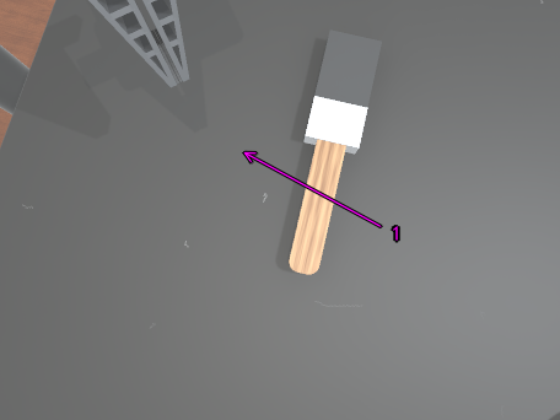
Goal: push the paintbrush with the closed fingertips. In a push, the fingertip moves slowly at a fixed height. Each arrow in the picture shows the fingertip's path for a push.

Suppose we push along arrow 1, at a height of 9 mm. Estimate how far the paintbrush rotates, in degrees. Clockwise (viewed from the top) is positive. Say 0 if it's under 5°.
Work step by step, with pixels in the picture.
The push goes from [380, 226] to [244, 152].
In the picture, it goes mostly left.
The center of mass is at [331, 139].
The push's line passes below the center of mass.
Pushing left, below the center of mass, turns it clockwise.
Answer: 52
